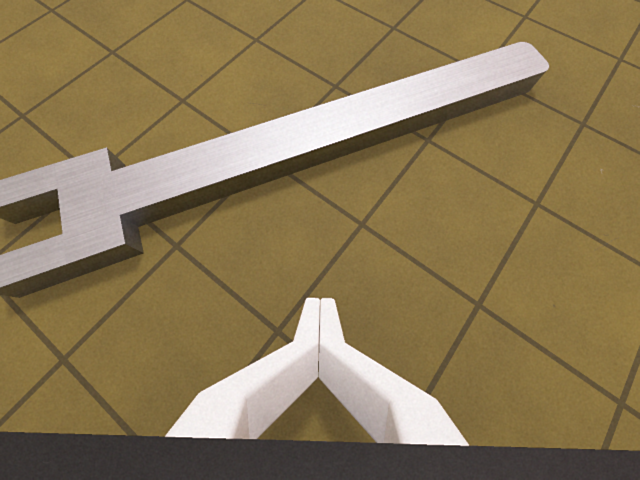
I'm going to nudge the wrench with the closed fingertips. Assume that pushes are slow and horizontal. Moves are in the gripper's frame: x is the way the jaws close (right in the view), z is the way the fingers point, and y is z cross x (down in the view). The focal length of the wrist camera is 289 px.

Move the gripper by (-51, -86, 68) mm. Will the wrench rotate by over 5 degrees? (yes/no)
yes

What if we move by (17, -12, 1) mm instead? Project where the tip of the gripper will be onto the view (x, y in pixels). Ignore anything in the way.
(374, 280)

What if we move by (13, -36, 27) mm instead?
(357, 190)

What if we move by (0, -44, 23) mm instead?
(323, 169)
